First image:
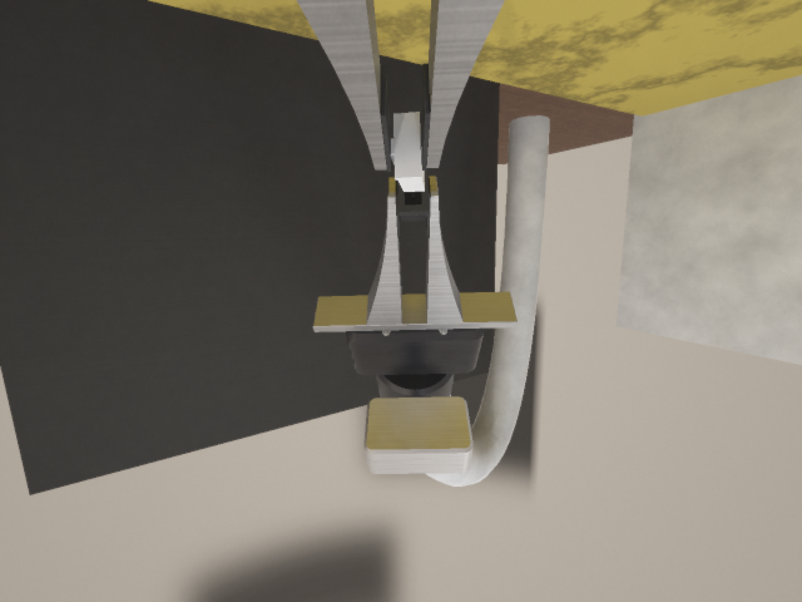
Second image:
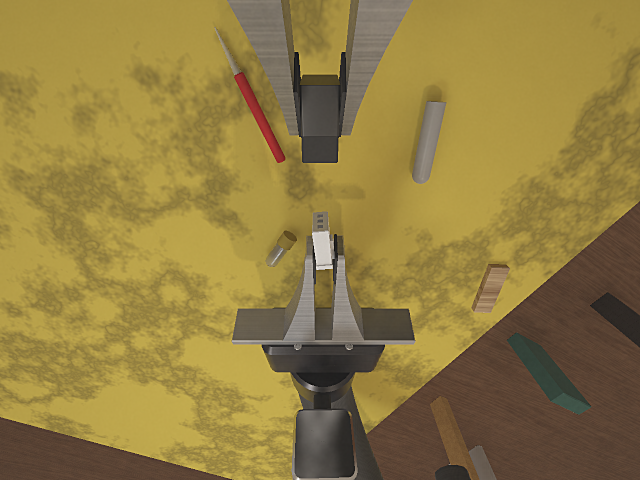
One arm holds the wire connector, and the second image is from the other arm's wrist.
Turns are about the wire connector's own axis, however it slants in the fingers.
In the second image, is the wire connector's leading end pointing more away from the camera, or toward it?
Toward
